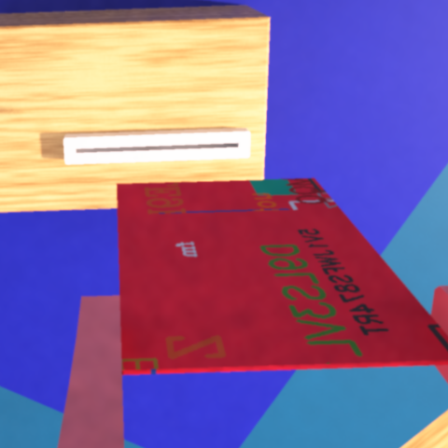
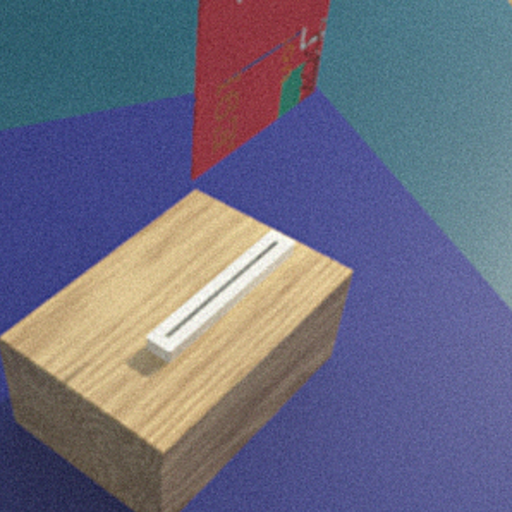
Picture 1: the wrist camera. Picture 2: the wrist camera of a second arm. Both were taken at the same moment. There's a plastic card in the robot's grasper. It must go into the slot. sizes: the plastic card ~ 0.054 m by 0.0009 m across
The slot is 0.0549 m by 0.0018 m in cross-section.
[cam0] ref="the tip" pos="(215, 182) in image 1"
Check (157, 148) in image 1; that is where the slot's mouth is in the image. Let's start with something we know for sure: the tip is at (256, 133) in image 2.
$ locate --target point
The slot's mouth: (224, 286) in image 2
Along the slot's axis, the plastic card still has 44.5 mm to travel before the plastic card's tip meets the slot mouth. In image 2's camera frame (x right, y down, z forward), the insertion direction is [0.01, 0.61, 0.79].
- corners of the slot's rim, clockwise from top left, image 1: (76, 148), (237, 142), (237, 147), (77, 153)
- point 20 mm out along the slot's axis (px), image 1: (161, 166)
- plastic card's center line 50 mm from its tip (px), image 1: (250, 264)
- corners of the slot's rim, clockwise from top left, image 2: (164, 334), (273, 241), (278, 243), (169, 337)
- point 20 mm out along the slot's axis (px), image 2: (229, 234)
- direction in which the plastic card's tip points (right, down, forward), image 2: [0.01, 0.61, 0.79]
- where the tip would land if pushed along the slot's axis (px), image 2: (241, 260)
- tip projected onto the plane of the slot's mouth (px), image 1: (196, 137)
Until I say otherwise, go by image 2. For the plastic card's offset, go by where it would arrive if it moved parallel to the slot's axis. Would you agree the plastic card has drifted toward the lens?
No
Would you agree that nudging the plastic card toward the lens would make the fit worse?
No
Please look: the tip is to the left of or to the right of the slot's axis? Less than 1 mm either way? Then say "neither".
right
